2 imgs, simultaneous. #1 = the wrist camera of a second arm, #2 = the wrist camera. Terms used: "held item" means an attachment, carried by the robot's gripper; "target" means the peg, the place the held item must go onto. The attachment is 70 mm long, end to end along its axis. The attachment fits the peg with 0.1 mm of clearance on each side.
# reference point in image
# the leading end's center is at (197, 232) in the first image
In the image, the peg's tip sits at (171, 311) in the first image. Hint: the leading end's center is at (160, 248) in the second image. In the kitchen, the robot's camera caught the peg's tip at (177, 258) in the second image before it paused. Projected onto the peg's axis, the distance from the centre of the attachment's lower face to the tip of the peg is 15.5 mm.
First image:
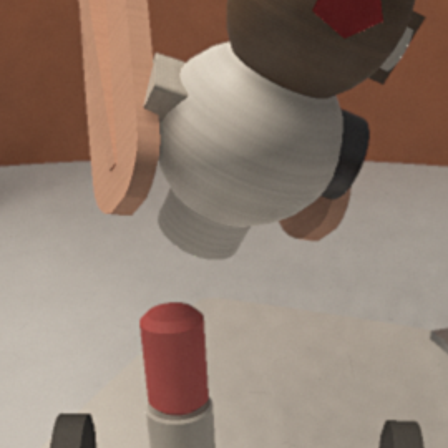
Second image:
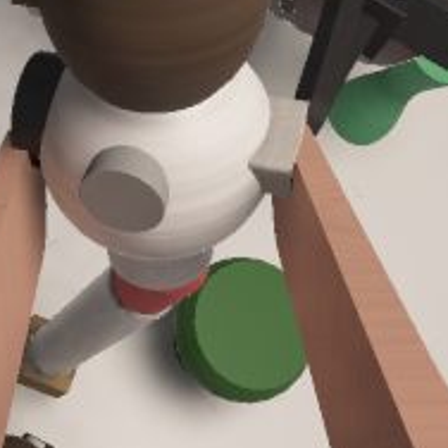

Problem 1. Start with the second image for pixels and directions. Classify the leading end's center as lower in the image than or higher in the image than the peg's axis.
Lower
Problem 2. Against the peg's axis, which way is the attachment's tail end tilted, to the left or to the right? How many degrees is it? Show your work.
Leading end at (160, 248)
30 mm back along its center line: (157, 119)
If it were straight, that would be at (222, 197)
The difference has a component of 55.5 px to the left
At about 6.55 px/mm, that's 55.5 / 6.55 = 8.5 mm
Its tail end leans asin(8.5 / 30) = 16° that way, so its leading end points to the right
Answer: Left, 16 degrees
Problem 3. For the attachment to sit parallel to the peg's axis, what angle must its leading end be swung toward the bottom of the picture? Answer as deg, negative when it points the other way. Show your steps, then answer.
Leading end at (160, 248)
30 mm back along its center line: (157, 119)
If it were straight, that would be at (222, 197)
The difference has a component of 81.2 px toward the top of the picture
At about 6.46 px/mm, that's 81.2 / 6.46 = 12.6 mm
Its tail end leans asin(12.6 / 30) = 25° that way, so its leading end points toward the bottom of the picture
Answer: -25
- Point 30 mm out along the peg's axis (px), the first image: (159, 173)
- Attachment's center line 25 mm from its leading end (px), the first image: (247, 135)
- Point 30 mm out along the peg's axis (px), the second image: (235, 215)
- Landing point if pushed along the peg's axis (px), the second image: (135, 268)
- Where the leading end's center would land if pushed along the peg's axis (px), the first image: (202, 299)
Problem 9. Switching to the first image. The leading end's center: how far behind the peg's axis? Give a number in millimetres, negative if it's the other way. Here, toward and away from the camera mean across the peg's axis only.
5.3
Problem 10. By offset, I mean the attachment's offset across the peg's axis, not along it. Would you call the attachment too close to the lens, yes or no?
No
